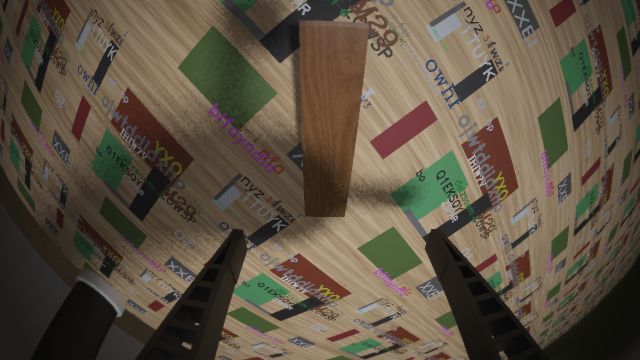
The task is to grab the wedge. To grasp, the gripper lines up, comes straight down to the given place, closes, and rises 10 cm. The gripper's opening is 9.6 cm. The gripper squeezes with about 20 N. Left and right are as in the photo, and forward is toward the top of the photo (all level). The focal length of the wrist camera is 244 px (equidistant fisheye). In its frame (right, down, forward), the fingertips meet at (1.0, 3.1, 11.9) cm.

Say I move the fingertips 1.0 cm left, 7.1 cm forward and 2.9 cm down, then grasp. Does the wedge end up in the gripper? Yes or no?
Yes
